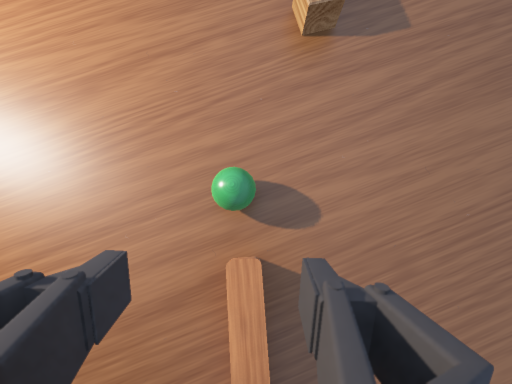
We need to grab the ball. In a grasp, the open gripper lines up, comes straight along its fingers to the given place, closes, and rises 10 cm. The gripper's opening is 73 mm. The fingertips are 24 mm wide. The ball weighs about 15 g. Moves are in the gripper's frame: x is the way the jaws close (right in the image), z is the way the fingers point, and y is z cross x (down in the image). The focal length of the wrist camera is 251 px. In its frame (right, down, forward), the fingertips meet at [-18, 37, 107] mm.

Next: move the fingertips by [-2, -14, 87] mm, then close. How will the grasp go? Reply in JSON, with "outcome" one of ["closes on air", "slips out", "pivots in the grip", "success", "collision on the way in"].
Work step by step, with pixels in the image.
Open fingertips: [182, 194] and [280, 198]
Their height above the table: 38 mm
Way in: clear.
Between the pads: nothing. They close 3 mm short of it.
Answer: {"outcome": "closes on air"}

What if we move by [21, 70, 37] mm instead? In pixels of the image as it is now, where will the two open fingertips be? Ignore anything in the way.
[200, 342] and [315, 347]

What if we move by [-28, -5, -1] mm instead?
[61, 263] and [234, 270]
